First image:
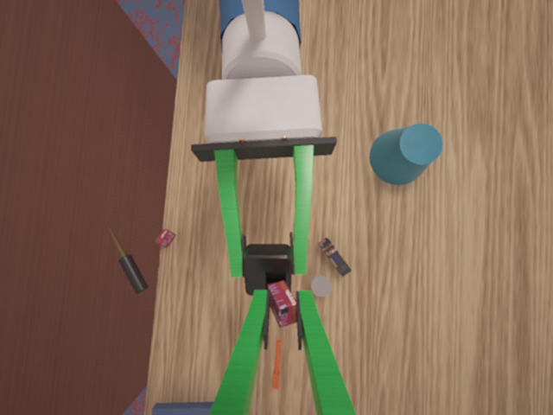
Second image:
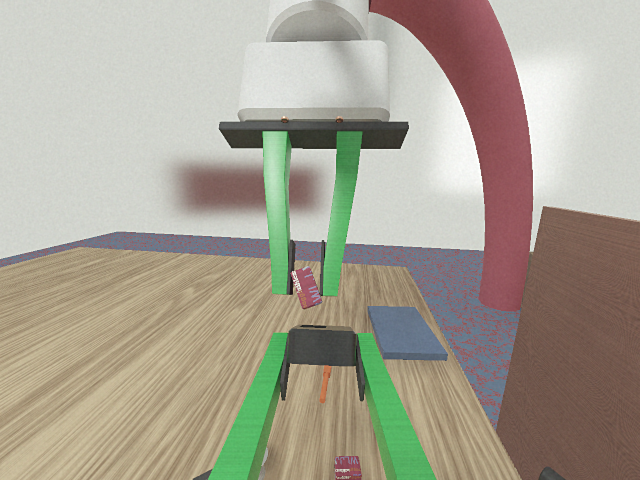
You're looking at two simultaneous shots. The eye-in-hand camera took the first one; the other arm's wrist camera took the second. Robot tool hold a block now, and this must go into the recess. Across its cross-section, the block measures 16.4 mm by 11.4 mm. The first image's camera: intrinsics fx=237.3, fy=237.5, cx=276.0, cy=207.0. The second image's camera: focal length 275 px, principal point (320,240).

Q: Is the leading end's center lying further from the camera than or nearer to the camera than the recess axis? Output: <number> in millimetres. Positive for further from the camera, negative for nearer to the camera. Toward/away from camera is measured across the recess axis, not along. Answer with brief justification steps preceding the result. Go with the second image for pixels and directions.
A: The second image: leading end at (313,306), recess at (313,326)
The first image: leading end at (276,291), recess at (275,282)
Let g be the gap along the axis, d the offset away from the second image's camera, and s the offset to the right in the second image
s ≈ -0.6 mm
In the second image it looks 10.9 mm out along the axis: 1.0 g + 0.07 d = 10.9
In the first image it looks 5.7 mm out along the axis: 0.66 g + 0.75 d + 0.09 s = 5.7
Solving: g = 11.0 mm, d = -2.0 mm
So: -2.0
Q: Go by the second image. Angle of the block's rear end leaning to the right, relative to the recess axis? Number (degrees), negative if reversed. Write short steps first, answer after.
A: Leading end at (313,306)
20 mm back along its center line: (302,273)
If it were straight, that would be at (314,271)
The difference has a component of 12.6 px to the left
At about 1.7 px/mm, that's 12.6 / 1.7 = 7.4 mm
Its rear end leans asin(7.4 / 20) = 22° that way, so its leading end points to the right
So: -22
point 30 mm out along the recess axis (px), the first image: (274,317)
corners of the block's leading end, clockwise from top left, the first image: (268,284), (282,281), (282,298), (269,302)
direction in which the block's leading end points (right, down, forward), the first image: [-0.35, -0.36, 0.87]
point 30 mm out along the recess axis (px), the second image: (315,273)
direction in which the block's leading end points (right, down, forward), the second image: [0.34, 0.92, -0.22]
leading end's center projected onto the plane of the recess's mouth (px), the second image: (312,326)
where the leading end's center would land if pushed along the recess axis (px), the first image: (276,280)
